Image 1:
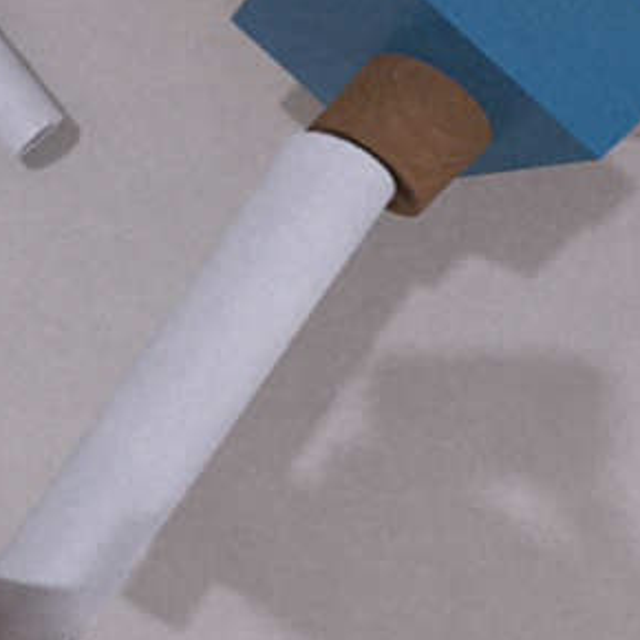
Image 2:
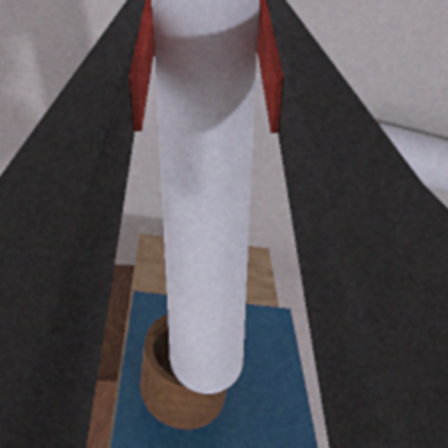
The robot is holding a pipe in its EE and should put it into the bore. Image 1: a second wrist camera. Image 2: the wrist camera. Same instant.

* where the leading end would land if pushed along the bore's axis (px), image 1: (354, 150)
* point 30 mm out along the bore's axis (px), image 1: (247, 290)
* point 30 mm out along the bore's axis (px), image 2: (199, 264)
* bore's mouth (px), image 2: (188, 346)
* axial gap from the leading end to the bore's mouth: 3.9 mm
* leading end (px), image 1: (338, 167)
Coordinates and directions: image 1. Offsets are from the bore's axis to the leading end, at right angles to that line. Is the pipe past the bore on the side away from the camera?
No
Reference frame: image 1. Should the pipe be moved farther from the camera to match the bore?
Yes
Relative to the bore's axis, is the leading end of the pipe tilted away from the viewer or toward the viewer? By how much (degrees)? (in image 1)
away, 8°
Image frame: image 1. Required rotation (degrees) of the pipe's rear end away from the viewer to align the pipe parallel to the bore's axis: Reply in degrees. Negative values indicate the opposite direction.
8
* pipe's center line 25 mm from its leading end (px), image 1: (259, 281)
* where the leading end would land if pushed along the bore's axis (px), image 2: (204, 366)
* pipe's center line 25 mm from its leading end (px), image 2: (206, 297)
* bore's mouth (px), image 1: (361, 171)
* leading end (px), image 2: (206, 355)
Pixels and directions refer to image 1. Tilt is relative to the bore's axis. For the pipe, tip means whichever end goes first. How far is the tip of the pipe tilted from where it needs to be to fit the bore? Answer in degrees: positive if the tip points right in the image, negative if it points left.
-9°
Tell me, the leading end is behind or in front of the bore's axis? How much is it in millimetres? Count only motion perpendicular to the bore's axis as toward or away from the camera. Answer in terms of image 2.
in front, 5.3 mm
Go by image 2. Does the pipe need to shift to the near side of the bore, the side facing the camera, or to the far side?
far
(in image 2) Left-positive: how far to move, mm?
5.5 mm
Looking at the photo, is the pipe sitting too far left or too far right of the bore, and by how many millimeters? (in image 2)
Too far right, 5.5 mm
